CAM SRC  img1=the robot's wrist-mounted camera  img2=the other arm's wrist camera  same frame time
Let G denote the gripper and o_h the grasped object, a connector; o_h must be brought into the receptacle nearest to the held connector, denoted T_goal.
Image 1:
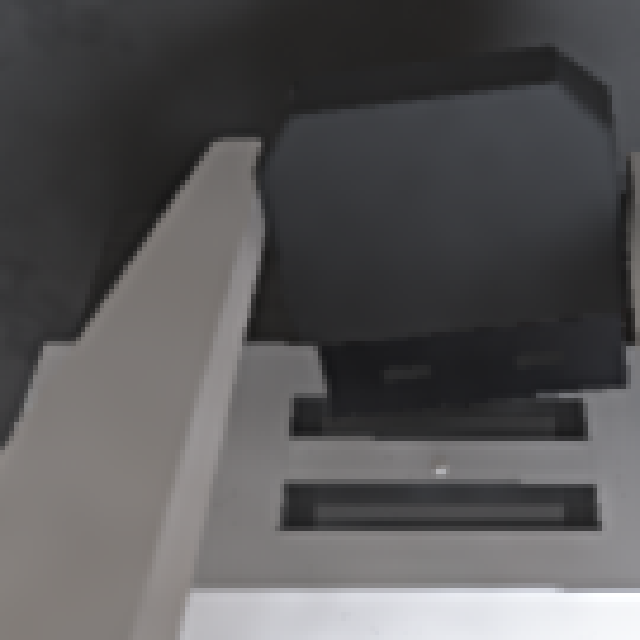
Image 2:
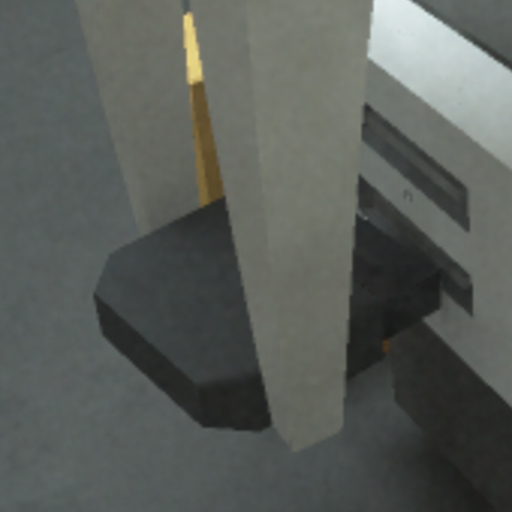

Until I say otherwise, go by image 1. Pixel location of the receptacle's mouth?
(438, 417)

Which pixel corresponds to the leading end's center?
(480, 384)

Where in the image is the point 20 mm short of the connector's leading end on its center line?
(454, 243)

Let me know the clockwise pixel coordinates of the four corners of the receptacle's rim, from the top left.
(292, 396), (583, 397), (589, 440), (288, 439)

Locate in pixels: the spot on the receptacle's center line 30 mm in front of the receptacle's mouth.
(442, 201)

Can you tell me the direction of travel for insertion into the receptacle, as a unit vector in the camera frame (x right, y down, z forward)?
[-0.02, 0.86, 0.52]

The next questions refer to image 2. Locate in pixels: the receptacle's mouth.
(411, 241)

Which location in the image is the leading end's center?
(368, 238)

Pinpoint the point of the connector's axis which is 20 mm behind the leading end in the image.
(262, 294)

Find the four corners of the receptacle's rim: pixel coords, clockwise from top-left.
(355, 170), (471, 276), (473, 319), (359, 211)

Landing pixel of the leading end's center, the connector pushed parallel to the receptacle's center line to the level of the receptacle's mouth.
(396, 227)

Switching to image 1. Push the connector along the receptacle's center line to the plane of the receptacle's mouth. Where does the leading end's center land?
(479, 417)

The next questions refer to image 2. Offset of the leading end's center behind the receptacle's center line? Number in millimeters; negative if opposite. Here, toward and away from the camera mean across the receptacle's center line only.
3.9

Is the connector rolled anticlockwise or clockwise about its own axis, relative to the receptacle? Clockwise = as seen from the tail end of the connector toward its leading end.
Clockwise

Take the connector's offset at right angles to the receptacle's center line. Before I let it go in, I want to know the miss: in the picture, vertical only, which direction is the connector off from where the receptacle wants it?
Up

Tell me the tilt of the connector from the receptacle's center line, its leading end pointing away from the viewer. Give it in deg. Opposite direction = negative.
8

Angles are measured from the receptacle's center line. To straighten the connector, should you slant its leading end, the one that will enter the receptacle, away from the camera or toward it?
toward
